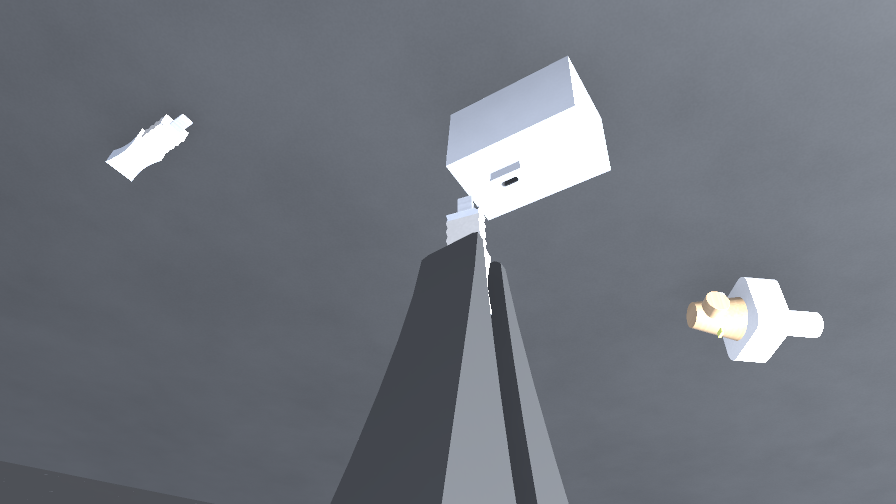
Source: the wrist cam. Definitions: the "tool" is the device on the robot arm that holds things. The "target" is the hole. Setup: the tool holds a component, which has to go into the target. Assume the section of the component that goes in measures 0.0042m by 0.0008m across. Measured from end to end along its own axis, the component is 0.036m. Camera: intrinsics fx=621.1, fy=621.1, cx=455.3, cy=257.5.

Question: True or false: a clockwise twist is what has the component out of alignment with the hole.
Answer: True

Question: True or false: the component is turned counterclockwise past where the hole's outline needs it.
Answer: False

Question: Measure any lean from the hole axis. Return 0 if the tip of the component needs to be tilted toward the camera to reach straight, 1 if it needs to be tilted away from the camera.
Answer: 1

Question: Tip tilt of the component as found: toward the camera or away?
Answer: As found, the tip is tilted 5.3° toward the camera.

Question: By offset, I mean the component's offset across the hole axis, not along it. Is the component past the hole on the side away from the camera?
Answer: No

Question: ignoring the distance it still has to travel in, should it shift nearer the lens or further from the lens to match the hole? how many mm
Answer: further from the lens, 9 mm

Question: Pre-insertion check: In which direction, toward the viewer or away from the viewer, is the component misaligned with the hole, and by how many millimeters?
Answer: Toward the viewer, 9 mm

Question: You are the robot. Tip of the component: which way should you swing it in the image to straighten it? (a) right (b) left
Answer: a

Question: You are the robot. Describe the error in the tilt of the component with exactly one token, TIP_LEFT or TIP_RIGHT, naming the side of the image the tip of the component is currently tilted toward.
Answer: TIP_LEFT

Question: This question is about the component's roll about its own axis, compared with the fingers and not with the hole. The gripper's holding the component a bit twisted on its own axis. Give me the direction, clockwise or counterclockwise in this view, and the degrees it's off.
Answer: Clockwise, 10.7°

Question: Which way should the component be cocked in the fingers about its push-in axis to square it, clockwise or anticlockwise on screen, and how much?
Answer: anticlockwise, 10.7°

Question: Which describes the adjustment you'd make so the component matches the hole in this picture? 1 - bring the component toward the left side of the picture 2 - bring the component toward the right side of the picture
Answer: 2

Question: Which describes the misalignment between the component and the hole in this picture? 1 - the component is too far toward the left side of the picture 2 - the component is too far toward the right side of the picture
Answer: 1
